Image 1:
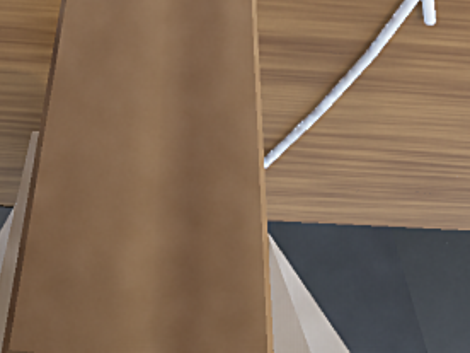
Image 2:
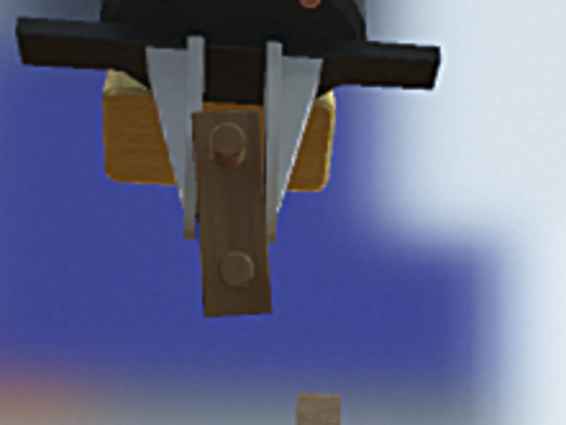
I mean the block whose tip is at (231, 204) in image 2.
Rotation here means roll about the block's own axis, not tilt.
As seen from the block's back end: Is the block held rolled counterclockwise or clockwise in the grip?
Clockwise
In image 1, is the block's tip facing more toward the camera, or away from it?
Away
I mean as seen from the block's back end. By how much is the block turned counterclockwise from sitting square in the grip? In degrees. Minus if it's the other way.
-5
